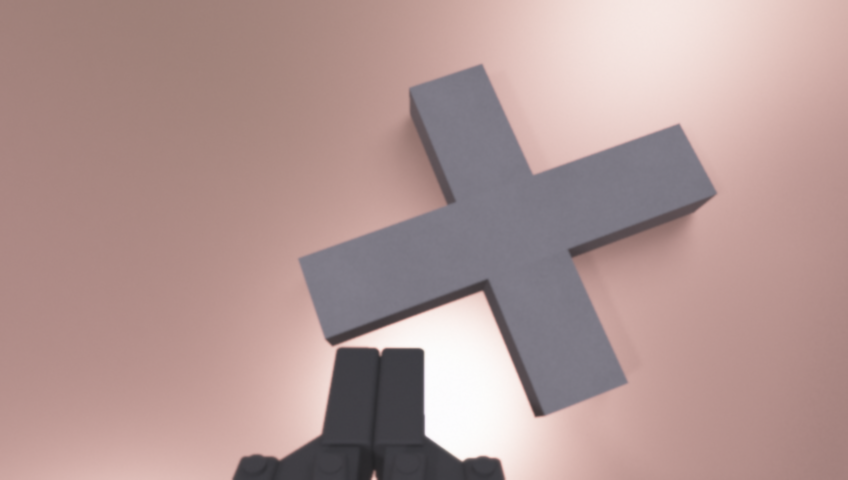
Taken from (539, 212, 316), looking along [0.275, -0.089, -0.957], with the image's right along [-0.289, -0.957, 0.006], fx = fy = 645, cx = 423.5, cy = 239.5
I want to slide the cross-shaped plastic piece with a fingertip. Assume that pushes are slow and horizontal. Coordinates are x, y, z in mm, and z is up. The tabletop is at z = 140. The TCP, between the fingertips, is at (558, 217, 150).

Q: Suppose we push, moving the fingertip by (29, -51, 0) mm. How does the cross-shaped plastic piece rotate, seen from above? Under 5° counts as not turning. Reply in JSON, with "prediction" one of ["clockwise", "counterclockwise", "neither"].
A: {"prediction": "neither"}
